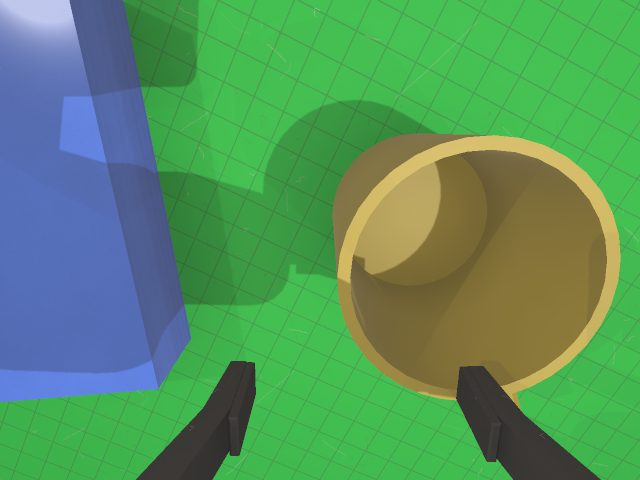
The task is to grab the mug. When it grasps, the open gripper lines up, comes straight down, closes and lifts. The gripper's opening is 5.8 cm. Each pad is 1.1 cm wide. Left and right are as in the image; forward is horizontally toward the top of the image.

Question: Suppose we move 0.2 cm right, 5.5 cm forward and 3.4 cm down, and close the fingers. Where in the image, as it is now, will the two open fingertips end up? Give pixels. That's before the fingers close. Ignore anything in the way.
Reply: (273, 173) and (447, 176)

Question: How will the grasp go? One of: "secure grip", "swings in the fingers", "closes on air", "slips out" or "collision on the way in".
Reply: secure grip
